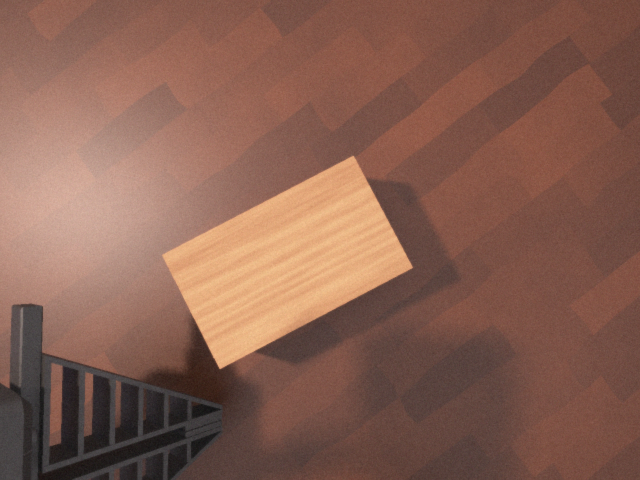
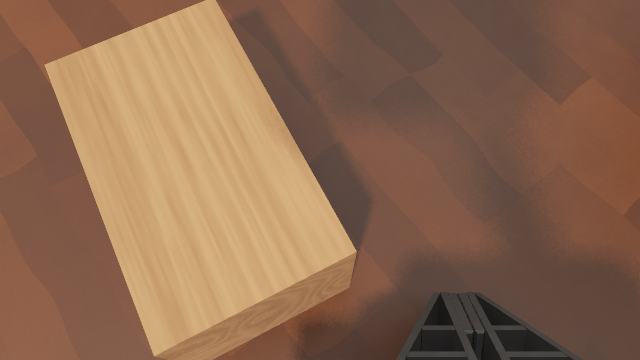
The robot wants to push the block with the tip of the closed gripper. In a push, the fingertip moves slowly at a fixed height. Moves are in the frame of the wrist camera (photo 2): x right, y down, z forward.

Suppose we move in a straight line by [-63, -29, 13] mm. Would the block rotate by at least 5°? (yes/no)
yes
